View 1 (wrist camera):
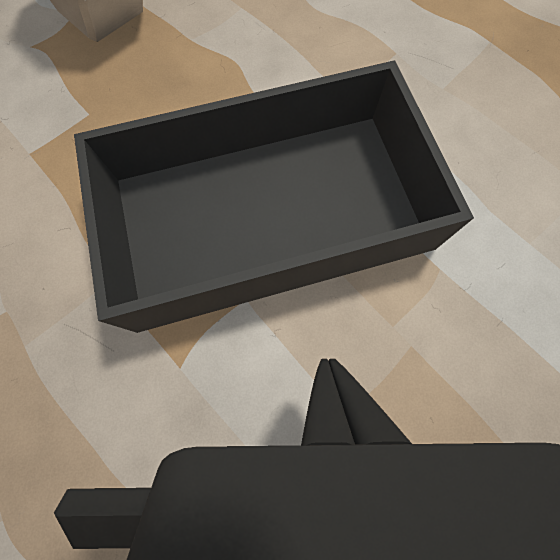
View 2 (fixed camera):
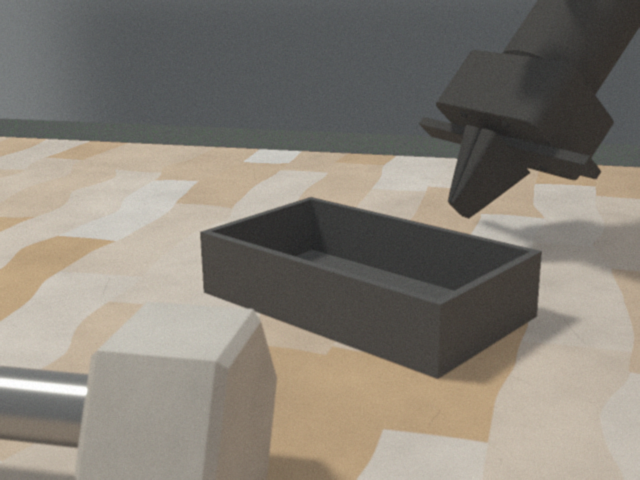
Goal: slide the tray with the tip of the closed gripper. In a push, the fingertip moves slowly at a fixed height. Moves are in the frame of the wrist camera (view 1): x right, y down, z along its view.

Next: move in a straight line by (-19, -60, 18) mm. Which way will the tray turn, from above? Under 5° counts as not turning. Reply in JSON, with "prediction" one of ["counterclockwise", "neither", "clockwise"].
{"prediction": "neither"}

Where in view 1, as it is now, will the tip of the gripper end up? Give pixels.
(275, 218)

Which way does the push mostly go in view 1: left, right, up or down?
up

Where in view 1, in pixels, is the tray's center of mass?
(267, 201)

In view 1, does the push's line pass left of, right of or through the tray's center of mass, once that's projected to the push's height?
Through it

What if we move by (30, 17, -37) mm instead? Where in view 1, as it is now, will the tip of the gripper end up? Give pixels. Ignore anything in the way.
(467, 488)

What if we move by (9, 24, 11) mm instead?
(344, 429)

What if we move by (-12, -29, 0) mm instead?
(293, 296)

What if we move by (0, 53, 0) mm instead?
(326, 522)

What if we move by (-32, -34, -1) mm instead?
(237, 280)

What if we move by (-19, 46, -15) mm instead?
(273, 535)

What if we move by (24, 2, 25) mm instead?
(372, 362)
